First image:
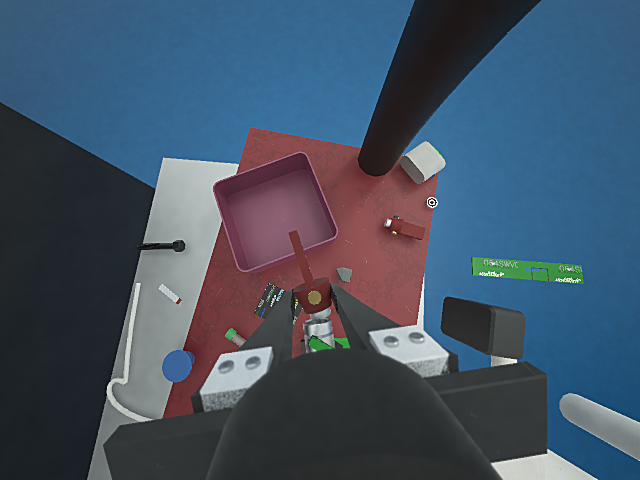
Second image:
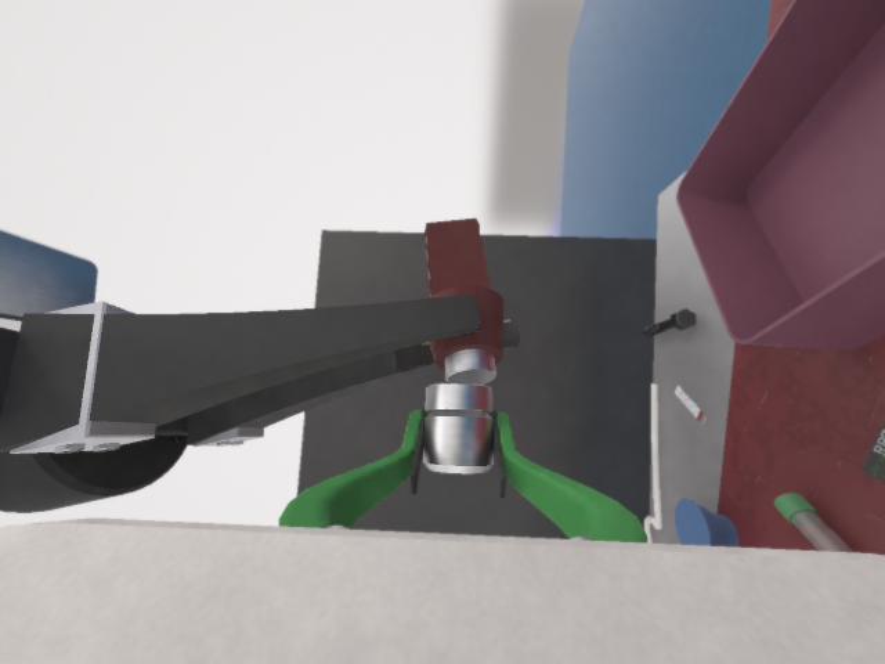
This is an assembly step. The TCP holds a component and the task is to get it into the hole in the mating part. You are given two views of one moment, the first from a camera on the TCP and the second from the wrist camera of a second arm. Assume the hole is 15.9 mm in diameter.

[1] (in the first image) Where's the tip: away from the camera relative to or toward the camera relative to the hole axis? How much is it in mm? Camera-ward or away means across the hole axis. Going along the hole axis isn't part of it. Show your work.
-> The first image: tip at (321, 315), hole at (316, 320)
The second image: tip at (471, 378), hole at (459, 388)
Let g be the gap along the axis, d the offset away from the first image's camera, and s the offset to the right in the first image
s ≈ 3.7 mm
In the first image it looks 3.2 mm out along the axis: 0.97 g + 0.23 d = 3.2
In the second image it looks 3.7 mm across the axis (right is positive): 1.0 d - 0.02 s = 3.7
Solving: g = 2.4 mm, d = 3.8 mm
So: Away, 3.8 mm
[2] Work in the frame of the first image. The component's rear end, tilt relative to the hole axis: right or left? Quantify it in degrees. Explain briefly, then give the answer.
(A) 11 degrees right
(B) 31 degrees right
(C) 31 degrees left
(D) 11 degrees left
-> Tip at (321, 315)
50 mm back along its center line: (299, 251)
If it were straight, that would be at (311, 249)
The difference has a component of 12.3 px left
At about 1.33 px/mm, that's 12.3 / 1.33 = 9.2 mm
Its rear end leans asin(9.2 / 50) = 11° that way, so its tip points right
So: D
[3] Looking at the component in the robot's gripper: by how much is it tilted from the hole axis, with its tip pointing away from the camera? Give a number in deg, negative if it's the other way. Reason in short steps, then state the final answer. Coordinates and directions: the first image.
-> If it were straight, the component would be seen about 78° from end-on
It's seen about 71° from end-on
Its rear end leans 78 - 71 = 7° toward the camera, so its tip points away from the camera
So: 7
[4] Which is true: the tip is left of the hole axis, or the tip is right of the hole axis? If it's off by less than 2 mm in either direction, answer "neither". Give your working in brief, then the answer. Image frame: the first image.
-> Tip at (321, 315), hole at (316, 320)
Gap along the axis ≈ 2.4 mm
Pushed straight in, it lands at (321, 318)
Its miss has a component of 5.1 px right
Scale that way ≈ 1.36 px/mm
Offset = 5.1 / 1.36 = 3.7 mm
So: Right
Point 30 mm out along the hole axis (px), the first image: (311, 279)
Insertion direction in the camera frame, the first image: [0.14, 0.98, -0.11]
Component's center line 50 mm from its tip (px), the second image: (455, 255)
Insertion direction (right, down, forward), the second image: [-0.03, 0.95, -0.31]
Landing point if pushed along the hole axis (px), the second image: (471, 386)
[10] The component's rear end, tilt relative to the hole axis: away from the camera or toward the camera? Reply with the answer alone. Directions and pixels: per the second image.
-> Away
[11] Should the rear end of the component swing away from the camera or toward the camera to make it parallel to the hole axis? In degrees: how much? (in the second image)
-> Toward, 11 degrees
